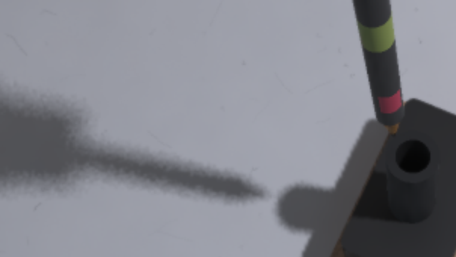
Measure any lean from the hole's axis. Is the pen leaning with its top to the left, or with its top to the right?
Top to the left
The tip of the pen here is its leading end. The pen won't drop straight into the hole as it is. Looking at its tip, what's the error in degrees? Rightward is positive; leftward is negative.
+2.7°
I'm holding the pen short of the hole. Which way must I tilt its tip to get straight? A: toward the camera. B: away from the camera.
B
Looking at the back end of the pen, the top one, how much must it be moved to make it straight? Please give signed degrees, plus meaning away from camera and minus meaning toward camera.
-2.4°
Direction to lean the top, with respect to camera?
Toward the camera.
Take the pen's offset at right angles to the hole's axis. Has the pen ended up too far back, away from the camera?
Yes
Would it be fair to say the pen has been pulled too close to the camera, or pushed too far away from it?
pushed
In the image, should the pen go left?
No
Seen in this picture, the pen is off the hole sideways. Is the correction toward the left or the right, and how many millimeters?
Toward the right, 5.3 mm
